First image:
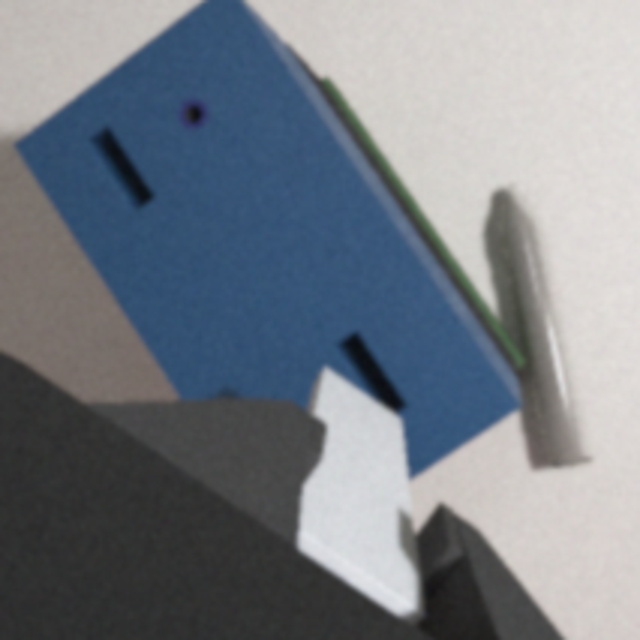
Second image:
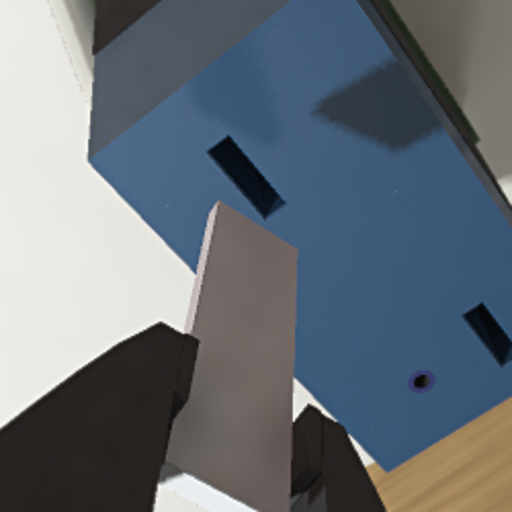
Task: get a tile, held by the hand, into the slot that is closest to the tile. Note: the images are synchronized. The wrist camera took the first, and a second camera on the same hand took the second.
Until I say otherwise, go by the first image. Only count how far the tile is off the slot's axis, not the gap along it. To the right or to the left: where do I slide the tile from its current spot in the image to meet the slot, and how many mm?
To the left, 1.1 mm
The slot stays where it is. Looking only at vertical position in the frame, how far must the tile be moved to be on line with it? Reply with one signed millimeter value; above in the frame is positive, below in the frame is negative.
+2.2 mm
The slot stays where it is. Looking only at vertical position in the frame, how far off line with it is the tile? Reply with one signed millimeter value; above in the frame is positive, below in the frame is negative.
-2.2 mm
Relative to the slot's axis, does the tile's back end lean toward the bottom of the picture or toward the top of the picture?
down
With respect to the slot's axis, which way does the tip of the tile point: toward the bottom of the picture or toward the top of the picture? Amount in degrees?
up, 6°
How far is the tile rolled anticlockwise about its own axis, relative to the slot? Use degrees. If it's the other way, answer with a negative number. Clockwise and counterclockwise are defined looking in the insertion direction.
20
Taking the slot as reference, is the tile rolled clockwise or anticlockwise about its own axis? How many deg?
anticlockwise, 20°
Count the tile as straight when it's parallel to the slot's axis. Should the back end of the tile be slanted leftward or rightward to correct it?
It should be slanted leftward.
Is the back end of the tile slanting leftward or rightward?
It slants rightward.
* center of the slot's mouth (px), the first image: (370, 375)
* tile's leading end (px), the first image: (357, 400)
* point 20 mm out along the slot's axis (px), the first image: (357, 384)
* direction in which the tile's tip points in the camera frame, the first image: [0.02, -0.13, 0.99]
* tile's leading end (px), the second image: (253, 231)
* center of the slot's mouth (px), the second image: (248, 178)
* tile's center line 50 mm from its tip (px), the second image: (239, 354)
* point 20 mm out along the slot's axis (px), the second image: (256, 222)
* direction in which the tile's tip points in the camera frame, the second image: [0.00, -0.54, 0.84]
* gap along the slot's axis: 28.0 mm
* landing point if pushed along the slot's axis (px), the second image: (242, 169)
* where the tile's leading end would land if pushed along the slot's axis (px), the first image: (375, 385)
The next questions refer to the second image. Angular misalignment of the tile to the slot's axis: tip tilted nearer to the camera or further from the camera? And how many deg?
further, 7°
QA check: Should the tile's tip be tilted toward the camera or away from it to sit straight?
The tip should be tilted 7° toward the camera.
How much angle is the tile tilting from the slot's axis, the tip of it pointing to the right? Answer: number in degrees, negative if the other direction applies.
7
